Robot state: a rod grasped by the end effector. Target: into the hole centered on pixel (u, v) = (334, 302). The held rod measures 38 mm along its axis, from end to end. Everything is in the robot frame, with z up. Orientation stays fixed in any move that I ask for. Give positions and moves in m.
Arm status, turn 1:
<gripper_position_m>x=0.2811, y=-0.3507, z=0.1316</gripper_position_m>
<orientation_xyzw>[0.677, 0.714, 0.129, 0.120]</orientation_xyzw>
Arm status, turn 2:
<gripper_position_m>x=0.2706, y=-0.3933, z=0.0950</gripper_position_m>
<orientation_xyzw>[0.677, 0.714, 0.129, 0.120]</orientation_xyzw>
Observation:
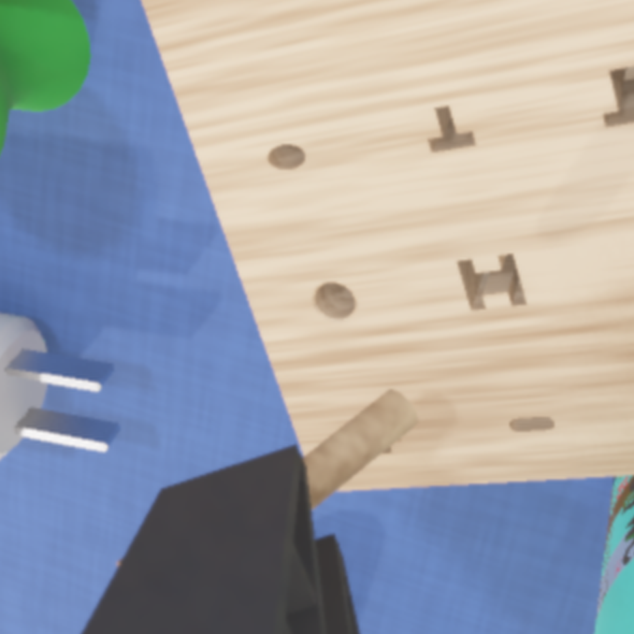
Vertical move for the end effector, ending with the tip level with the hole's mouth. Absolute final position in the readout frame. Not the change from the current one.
x=0.2706, y=-0.3933, z=0.0822
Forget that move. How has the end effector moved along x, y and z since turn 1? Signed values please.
x=-0.0105, y=-0.0426, z=-0.0366
